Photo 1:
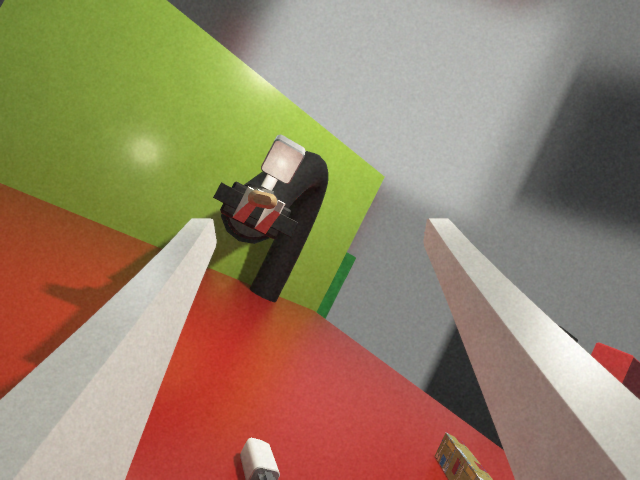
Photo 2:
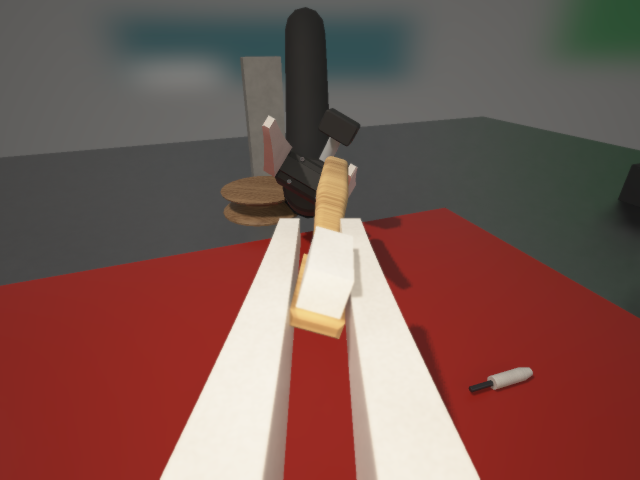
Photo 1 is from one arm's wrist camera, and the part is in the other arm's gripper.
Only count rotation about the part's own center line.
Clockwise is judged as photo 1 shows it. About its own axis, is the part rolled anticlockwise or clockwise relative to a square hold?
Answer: anticlockwise
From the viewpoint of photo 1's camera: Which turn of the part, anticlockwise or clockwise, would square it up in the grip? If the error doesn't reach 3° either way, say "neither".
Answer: clockwise
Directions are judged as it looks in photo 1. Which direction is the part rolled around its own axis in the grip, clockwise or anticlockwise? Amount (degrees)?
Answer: anticlockwise, 16°
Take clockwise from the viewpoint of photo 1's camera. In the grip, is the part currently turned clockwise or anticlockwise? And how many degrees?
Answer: anticlockwise, 16°
